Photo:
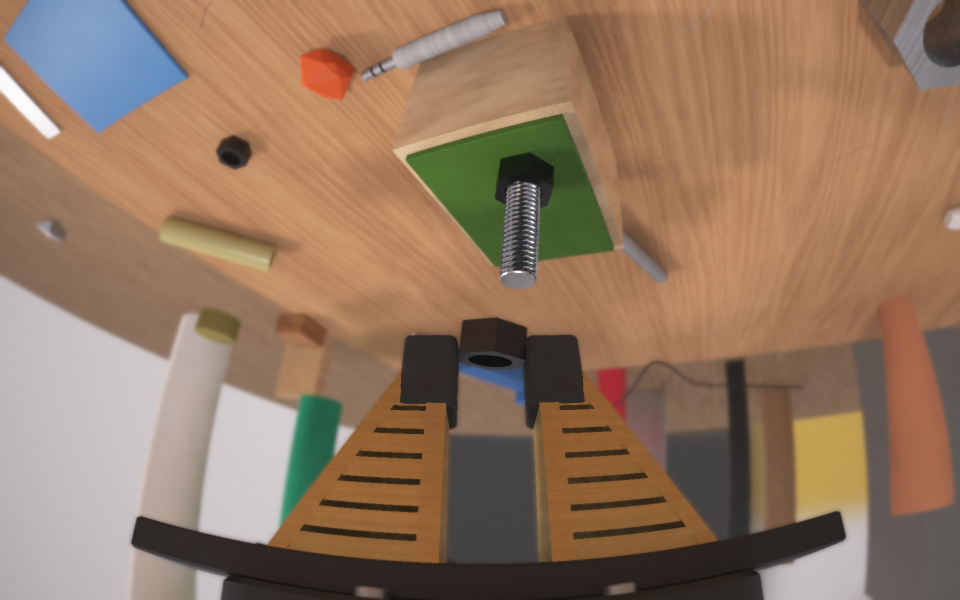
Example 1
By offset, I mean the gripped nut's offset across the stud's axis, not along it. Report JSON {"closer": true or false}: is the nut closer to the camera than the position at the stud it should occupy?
{"closer": false}
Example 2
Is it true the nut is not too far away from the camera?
No
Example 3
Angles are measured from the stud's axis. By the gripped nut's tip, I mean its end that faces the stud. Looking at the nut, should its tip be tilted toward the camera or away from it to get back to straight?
away
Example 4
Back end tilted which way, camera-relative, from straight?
Away from the camera.
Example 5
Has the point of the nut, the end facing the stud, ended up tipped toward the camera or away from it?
Toward the camera
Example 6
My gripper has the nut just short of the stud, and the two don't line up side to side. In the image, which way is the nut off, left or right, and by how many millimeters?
Left, 4 mm
